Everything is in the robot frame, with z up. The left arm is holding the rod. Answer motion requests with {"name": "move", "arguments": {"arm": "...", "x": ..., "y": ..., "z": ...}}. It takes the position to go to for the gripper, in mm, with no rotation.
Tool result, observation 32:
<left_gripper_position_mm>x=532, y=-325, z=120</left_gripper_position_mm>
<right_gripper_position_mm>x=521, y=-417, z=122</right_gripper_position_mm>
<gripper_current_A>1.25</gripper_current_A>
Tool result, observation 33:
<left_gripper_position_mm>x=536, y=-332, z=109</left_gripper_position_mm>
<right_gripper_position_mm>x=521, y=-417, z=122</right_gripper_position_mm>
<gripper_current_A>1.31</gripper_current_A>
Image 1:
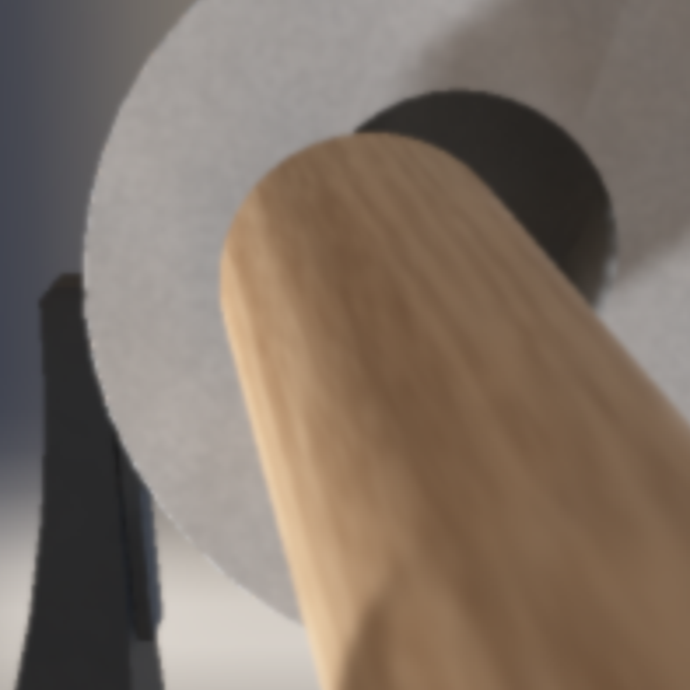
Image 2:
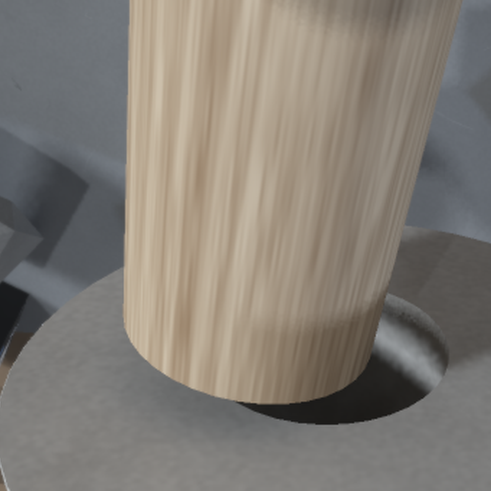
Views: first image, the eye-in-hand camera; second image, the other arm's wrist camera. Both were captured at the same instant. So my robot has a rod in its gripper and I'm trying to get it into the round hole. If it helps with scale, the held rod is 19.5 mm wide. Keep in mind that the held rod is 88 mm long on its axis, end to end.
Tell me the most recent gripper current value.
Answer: 1.31 A
